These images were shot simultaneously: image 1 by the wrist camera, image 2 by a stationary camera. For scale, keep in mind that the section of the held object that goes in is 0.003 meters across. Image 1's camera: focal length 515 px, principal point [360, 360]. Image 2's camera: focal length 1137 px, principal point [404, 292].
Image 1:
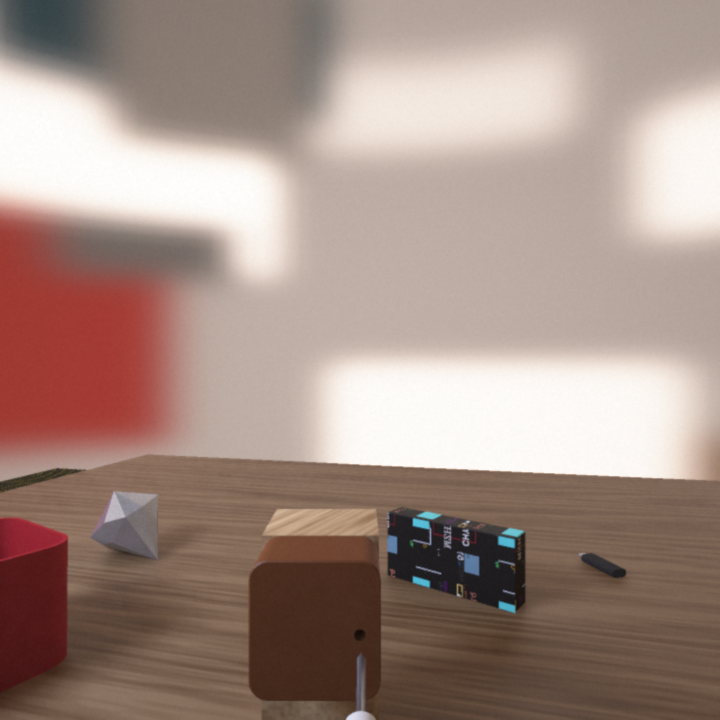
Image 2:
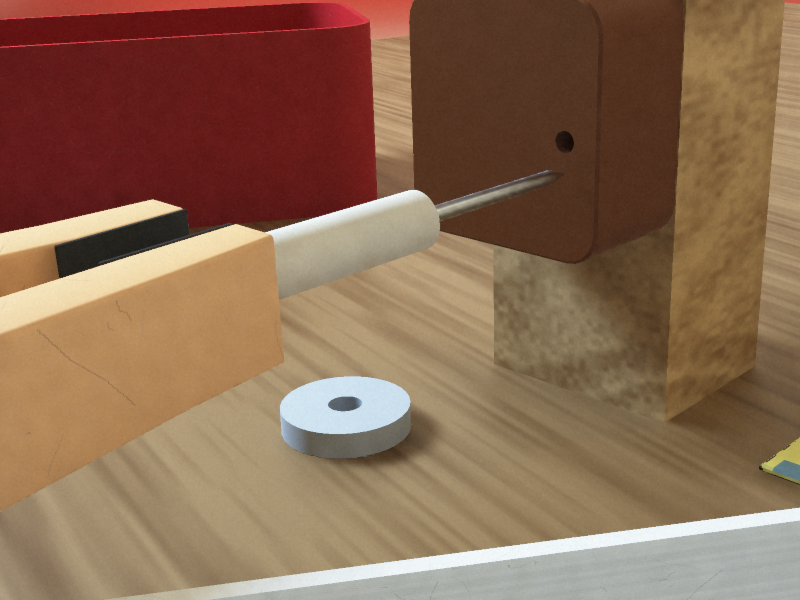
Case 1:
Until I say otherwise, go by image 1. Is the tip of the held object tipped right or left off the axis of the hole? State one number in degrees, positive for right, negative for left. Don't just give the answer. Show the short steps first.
Tip at [361, 652]
30 mm back along its center line: [361, 704]
If it were straight, that would be at [361, 704]
The difference has a component of 0.5 px left
At about 3.11 px/mm, that's 0.5 / 3.11 = 0.2 mm
Its rear end leans asin(0.2 / 30) = 0° that way
Answer: 0
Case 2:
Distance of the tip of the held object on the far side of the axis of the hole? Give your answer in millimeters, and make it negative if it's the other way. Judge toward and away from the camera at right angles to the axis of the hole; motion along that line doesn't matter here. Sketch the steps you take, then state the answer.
Image 1: tip at [361, 652], hole at [359, 635]
Image 2: tip at [563, 173], hole at [564, 142]
Let g be the gap along the axis, d the offset away from image 1's camera, and s the offset to the right in image 1
s ≈ 0.6 mm
In image 1 it looks 5.9 mm out along the axis: 0.46 g + 0.89 d = 5.9
In image 2 it looks 5.9 mm across the axis (down is positive): 0.93 d + 0.36 s = 5.9
Solving: g = 1.0 mm, d = 6.1 mm
Answer: 6.1
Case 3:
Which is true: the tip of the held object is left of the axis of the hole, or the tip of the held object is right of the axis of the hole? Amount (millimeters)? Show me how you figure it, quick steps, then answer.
Tip at [361, 652], hole at [359, 635]
Gap along the axis ≈ 1.1 mm
Pushed straight in, it lands at [361, 651]
Its miss has a component of 1.5 px right
Scale that way ≈ 2.62 px/mm
Offset = 1.5 / 2.62 = 0.6 mm
Answer: 0.6 mm right
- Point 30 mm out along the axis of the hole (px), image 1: [359, 683]
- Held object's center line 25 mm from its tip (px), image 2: [479, 199]
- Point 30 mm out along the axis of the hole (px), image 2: [463, 172]
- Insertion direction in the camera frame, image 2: [0.70, -0.27, 0.66]
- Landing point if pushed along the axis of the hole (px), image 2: [566, 172]
